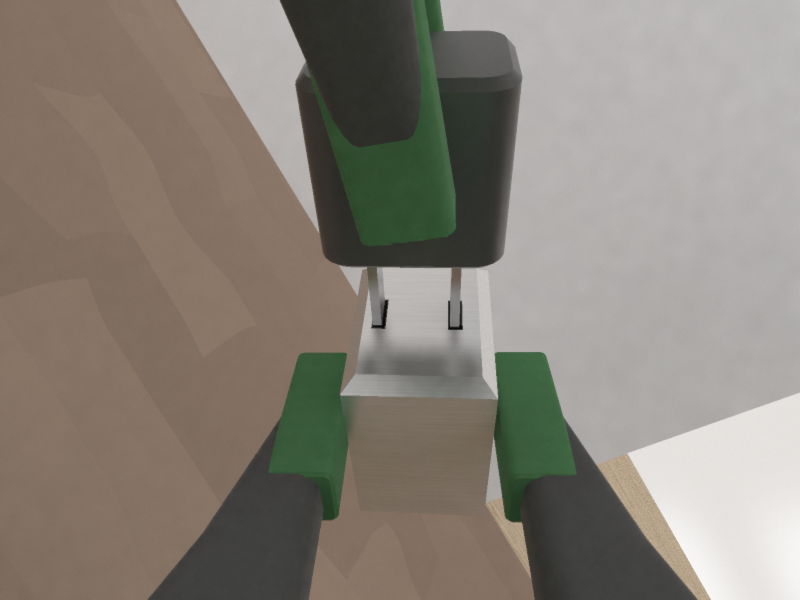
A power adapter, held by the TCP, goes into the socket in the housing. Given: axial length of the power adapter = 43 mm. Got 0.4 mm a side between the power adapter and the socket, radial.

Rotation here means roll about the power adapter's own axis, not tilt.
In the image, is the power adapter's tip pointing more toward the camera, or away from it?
Away
